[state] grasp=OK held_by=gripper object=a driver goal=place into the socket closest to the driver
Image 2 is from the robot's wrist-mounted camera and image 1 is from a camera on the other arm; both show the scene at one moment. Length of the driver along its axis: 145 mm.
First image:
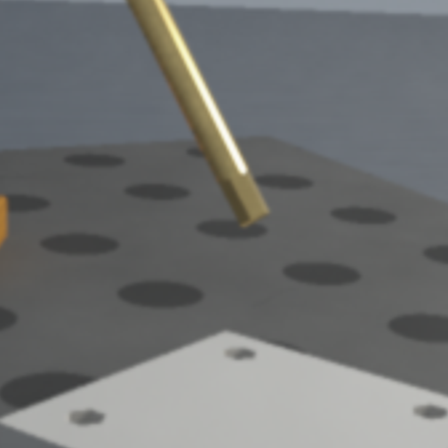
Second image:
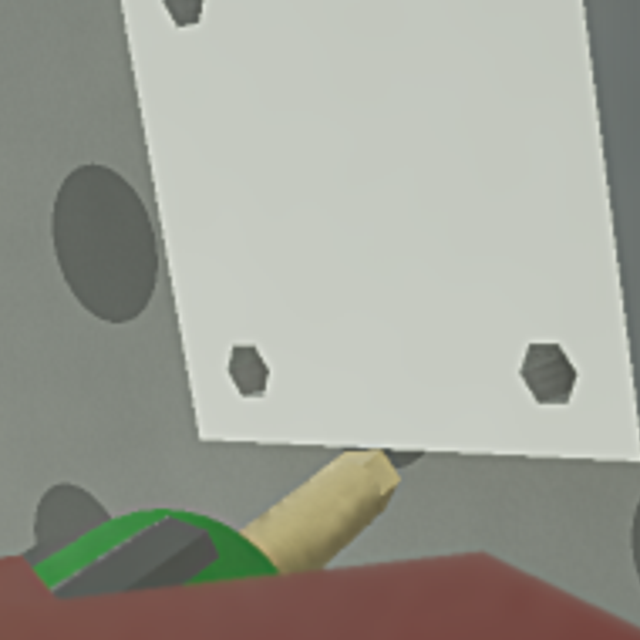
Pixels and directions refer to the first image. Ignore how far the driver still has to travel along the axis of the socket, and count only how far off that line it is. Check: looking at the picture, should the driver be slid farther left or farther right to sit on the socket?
Farther left
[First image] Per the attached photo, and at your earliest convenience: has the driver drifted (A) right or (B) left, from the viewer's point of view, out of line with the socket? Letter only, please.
A
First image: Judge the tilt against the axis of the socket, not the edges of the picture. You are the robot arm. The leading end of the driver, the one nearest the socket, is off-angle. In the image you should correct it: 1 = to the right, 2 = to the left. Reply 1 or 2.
2
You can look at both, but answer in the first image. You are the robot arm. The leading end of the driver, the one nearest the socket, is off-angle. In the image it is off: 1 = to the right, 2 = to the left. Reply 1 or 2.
1
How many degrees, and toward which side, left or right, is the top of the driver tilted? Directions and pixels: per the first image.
29 degrees, left
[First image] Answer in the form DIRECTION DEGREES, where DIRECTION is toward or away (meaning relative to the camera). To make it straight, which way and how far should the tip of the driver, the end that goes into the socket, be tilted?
away 17
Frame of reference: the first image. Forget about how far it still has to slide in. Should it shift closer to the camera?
Yes
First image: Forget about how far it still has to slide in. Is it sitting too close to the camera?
No
